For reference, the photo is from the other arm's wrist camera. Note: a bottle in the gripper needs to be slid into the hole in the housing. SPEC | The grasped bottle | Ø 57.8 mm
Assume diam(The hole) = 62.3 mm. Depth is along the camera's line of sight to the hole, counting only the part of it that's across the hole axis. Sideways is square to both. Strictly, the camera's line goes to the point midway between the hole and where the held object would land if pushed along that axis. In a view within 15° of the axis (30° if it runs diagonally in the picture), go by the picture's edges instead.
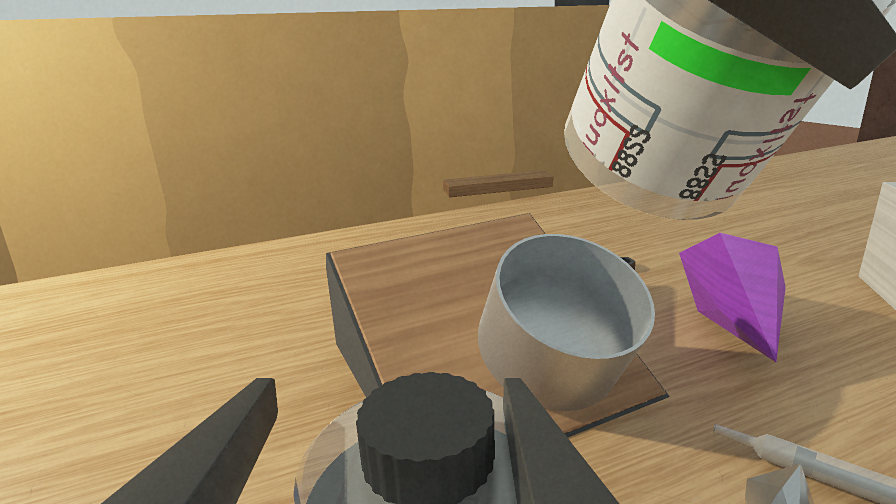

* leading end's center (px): (650, 155)
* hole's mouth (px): (575, 289)
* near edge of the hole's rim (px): (548, 342)
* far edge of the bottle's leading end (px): (671, 112)
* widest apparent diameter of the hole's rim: 159 px
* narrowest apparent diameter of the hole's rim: 108 px
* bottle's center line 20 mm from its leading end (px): (679, 103)
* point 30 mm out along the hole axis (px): (601, 236)
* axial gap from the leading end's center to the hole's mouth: 66 mm
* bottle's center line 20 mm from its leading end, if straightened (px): (679, 99)
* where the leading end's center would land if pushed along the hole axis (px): (583, 289)

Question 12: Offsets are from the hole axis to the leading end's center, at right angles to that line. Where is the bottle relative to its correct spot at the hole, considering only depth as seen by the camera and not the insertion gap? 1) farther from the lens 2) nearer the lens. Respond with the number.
1

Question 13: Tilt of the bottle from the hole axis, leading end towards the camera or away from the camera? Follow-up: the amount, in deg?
7 deg away
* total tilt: 7 deg
